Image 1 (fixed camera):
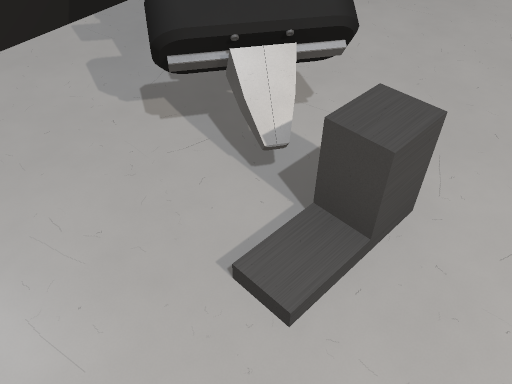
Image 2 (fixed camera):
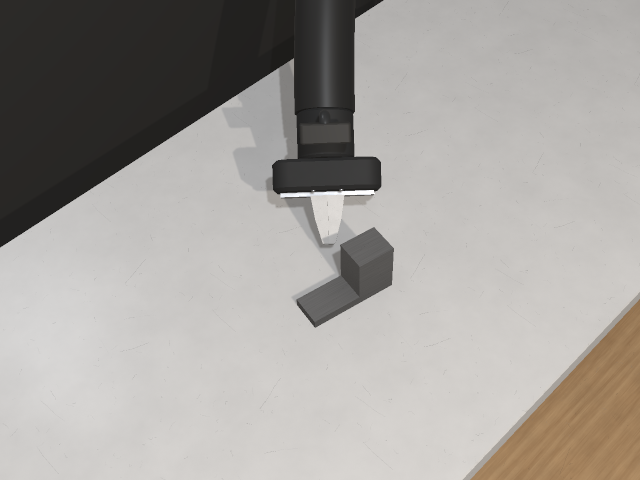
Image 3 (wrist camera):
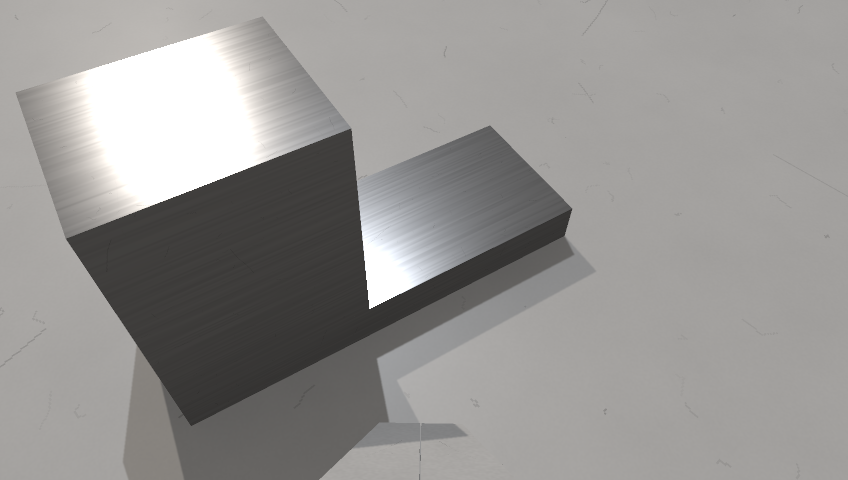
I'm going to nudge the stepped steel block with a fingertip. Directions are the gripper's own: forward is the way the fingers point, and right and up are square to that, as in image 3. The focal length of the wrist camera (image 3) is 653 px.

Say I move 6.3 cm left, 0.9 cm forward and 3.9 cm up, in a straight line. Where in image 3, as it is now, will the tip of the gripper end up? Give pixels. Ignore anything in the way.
[89, 230]

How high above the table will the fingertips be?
5.1 cm

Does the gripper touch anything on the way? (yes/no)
yes
